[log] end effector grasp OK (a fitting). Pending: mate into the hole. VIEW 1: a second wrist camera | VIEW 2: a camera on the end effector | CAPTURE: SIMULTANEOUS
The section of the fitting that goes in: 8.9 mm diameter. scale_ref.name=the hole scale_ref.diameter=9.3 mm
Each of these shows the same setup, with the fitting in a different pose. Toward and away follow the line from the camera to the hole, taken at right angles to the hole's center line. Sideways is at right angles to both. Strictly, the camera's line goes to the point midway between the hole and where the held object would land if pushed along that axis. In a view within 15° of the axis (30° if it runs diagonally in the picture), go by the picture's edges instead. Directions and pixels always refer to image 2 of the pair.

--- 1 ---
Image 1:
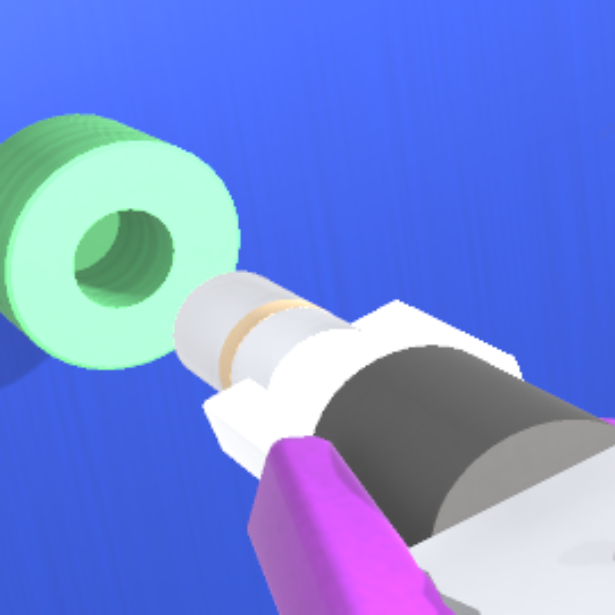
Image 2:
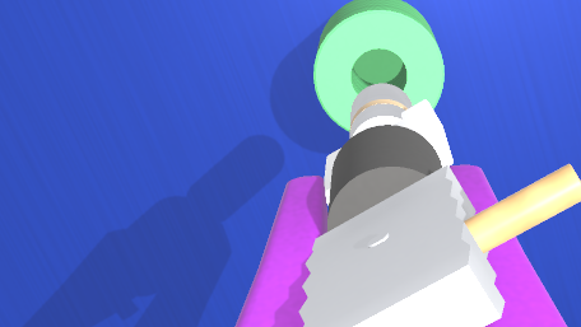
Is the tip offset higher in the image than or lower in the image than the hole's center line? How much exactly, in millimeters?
0.0 mm

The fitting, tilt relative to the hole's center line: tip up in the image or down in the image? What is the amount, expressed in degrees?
0 degrees

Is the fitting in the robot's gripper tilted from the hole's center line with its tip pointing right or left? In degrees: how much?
0 degrees
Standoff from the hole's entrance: 22.2 mm

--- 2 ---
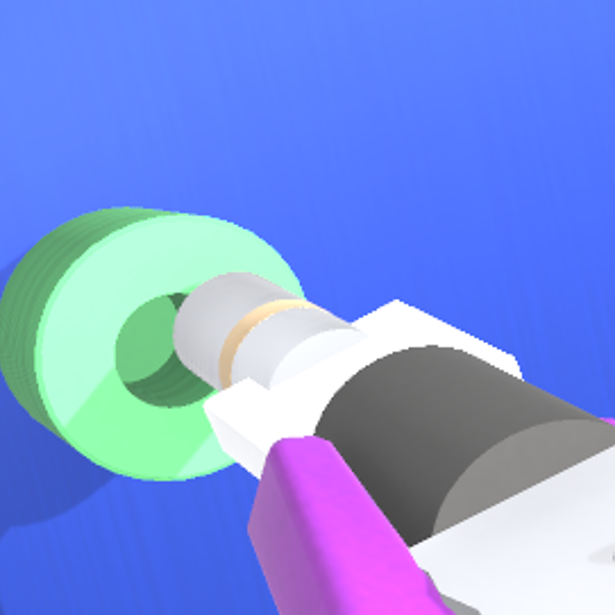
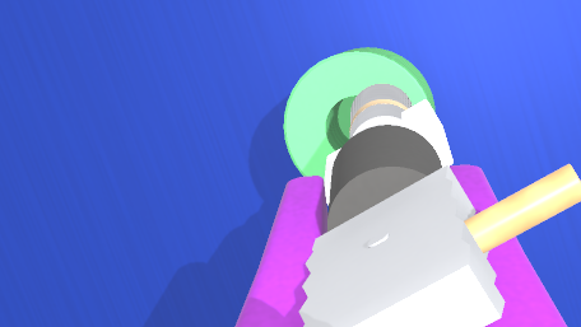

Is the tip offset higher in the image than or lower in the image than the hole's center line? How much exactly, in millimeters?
2.2 mm higher

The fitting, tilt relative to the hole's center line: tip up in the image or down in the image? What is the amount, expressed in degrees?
9 degrees up

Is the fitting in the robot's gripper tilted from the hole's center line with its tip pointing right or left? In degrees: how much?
6 degrees left
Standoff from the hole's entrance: 1.0 mm

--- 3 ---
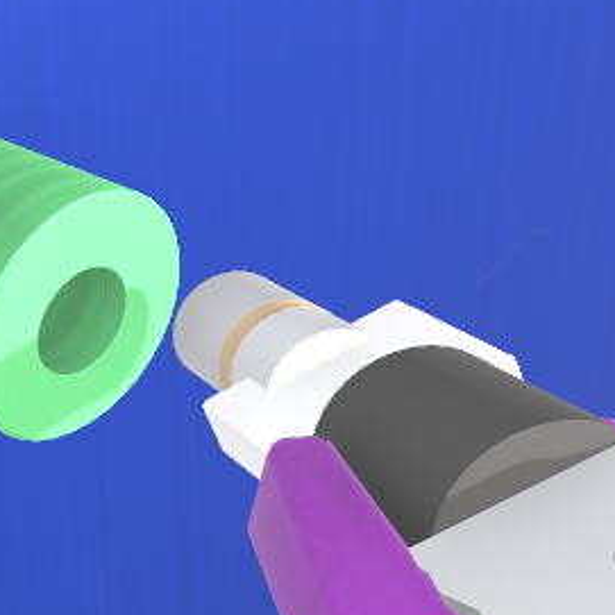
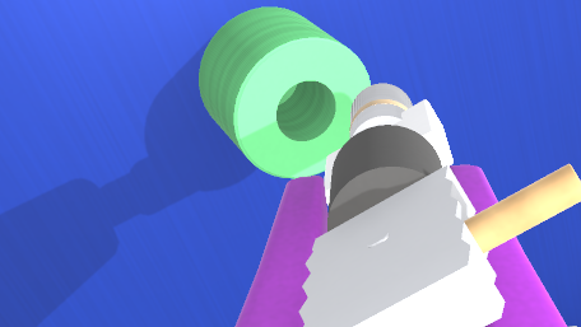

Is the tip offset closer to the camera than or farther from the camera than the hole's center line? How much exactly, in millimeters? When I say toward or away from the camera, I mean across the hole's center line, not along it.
5.7 mm farther

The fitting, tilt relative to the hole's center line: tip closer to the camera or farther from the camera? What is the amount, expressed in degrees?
25 degrees farther
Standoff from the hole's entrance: 6.6 mm

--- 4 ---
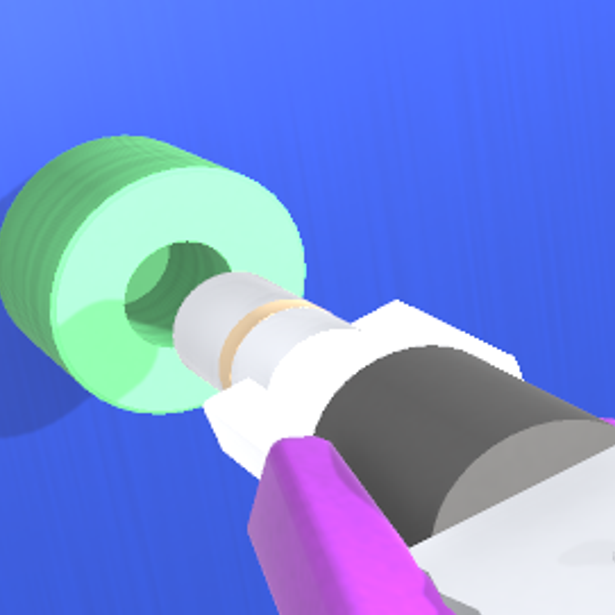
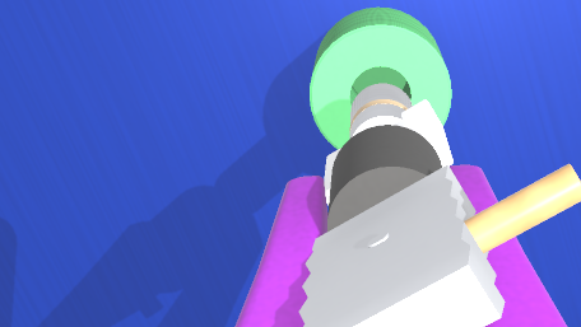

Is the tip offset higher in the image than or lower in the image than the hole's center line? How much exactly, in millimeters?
0.1 mm higher

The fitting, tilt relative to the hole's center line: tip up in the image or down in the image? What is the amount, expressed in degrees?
0 degrees

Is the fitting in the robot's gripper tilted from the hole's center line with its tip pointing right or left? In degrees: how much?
0 degrees
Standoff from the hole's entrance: 9.5 mm

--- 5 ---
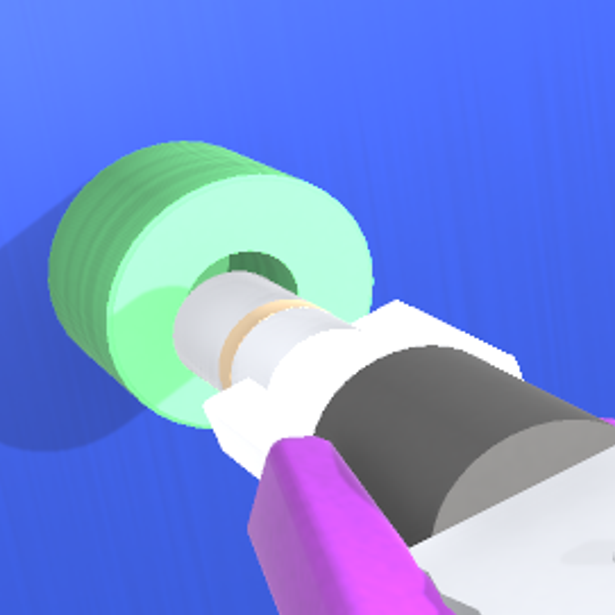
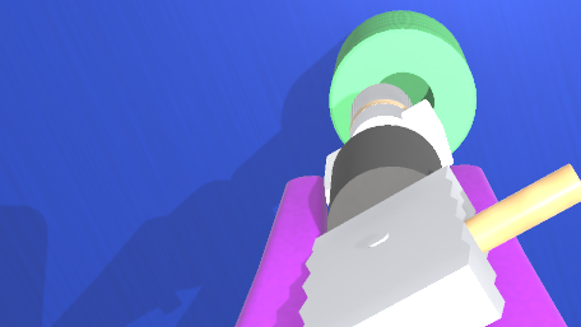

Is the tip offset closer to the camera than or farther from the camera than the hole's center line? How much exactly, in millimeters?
0.0 mm

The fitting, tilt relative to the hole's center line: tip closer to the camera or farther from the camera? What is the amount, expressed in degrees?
0 degrees

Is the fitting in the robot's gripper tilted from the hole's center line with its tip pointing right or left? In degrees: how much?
1 degree left
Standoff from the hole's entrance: 4.7 mm

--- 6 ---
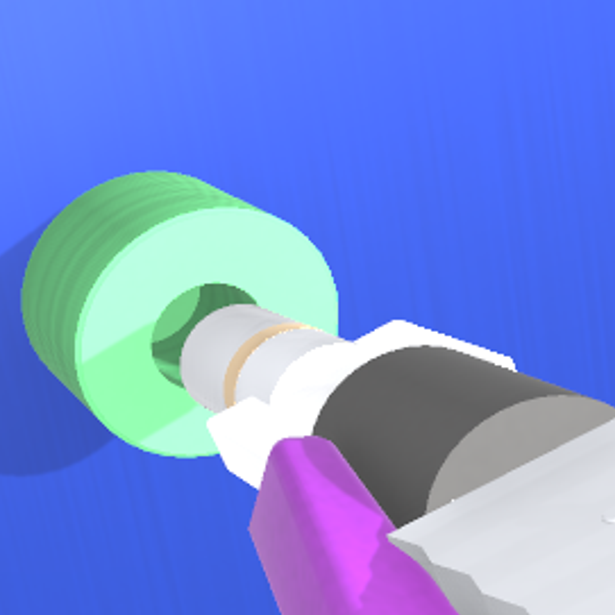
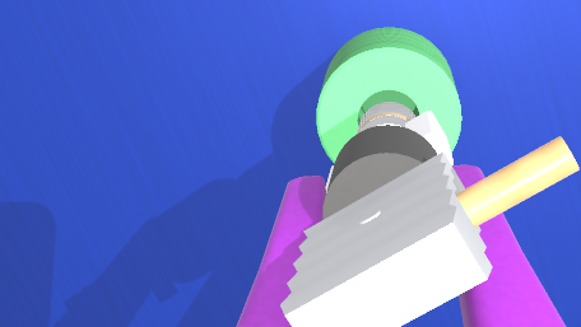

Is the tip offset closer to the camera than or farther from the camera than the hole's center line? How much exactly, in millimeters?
0.1 mm farther

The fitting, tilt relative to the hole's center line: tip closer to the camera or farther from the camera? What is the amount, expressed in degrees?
5 degrees farther

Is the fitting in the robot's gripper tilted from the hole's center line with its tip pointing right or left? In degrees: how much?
0 degrees
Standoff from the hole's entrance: 5.4 mm
